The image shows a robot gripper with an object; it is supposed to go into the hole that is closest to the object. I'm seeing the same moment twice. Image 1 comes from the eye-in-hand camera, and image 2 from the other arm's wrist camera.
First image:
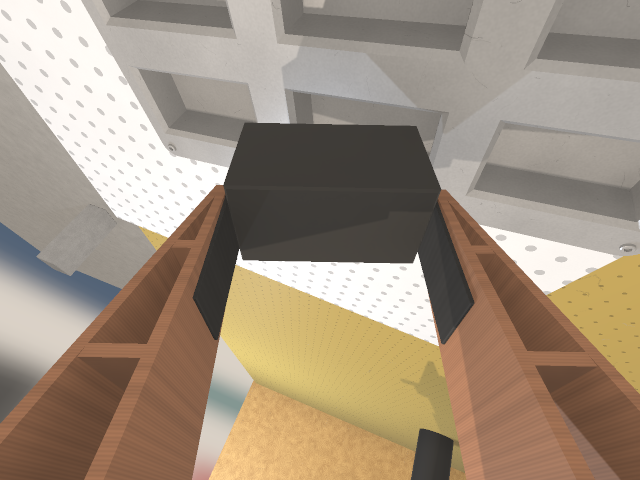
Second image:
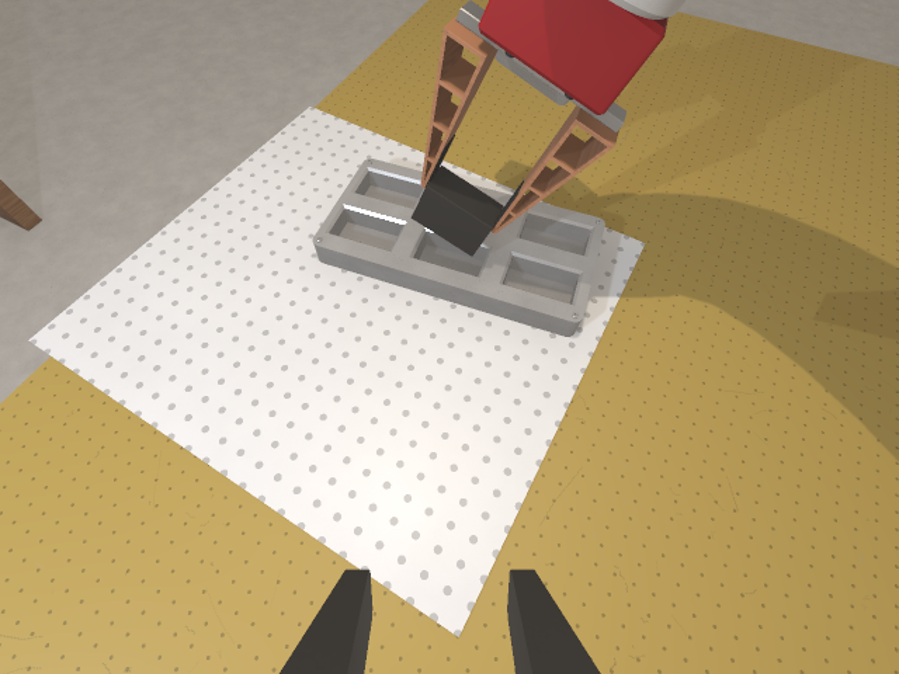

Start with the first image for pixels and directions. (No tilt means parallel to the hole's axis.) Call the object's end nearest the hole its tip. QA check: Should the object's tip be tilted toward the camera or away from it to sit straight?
The tip should be tilted 15° toward the camera.

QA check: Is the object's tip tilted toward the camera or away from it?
The tip is tilted 15° away from the camera.

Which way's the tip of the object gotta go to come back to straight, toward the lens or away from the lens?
Toward

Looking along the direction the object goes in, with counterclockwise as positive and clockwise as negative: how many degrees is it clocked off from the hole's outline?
-3°

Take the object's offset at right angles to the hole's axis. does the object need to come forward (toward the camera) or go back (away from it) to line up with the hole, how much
back, 2.7 mm

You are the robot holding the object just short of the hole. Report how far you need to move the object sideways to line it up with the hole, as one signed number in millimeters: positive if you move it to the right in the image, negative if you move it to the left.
+6.0 mm

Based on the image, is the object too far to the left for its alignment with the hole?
Yes

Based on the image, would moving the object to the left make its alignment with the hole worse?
Yes

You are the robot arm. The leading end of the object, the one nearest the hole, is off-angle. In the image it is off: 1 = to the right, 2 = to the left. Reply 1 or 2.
2

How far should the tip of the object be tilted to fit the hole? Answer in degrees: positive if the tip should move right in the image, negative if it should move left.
+16°

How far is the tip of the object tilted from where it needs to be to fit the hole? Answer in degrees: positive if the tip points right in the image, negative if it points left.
-16°
